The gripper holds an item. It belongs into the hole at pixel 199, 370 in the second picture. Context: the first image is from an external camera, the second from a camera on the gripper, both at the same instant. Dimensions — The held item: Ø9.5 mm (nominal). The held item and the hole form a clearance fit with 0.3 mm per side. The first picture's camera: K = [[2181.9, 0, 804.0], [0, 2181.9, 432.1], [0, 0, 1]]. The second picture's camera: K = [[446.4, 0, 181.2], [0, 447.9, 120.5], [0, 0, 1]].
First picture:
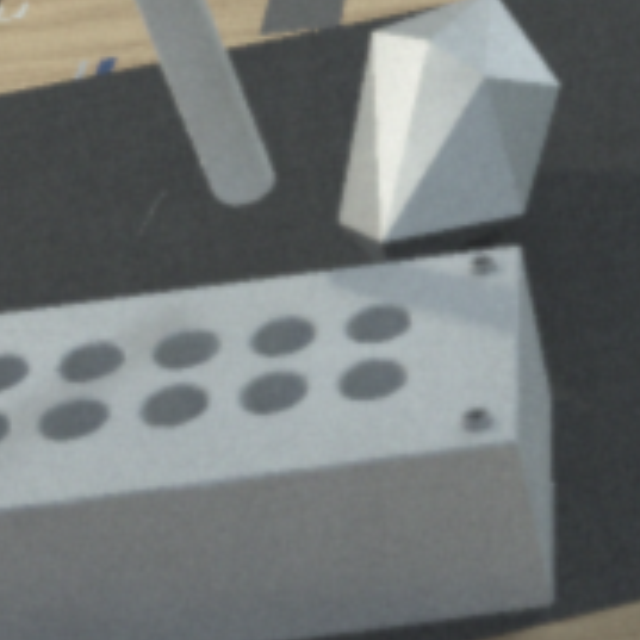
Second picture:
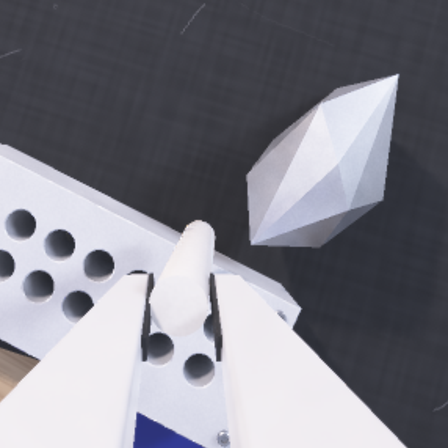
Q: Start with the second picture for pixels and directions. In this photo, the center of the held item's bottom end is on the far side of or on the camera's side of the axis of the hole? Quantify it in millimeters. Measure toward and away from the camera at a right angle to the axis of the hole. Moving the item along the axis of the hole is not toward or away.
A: 42.7 mm to the camera's side
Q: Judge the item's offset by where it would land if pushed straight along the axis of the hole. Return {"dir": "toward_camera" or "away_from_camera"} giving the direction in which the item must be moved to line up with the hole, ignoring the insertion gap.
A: {"dir": "away_from_camera"}
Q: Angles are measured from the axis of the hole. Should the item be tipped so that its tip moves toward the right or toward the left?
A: Its tip should move toward the left.
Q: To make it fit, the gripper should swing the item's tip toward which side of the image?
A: Left
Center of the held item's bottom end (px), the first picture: (245, 188)
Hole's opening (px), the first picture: (372, 378)
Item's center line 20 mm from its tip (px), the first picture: (201, 78)
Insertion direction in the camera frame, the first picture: [0.09, 0.79, 0.60]
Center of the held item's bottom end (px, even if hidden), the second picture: (199, 236)
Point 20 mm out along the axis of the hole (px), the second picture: (202, 405)
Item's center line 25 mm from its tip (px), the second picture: (193, 255)
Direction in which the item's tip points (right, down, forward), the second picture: [0.09, 0.08, 0.99]
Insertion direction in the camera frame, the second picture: [0.00, 0.10, 1.00]
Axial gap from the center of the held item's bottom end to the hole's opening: 12.0 mm
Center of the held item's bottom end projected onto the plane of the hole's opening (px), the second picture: (197, 230)
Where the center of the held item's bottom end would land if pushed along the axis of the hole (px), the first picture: (264, 254)
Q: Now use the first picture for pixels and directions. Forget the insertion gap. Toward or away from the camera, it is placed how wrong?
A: Too far away from the camera
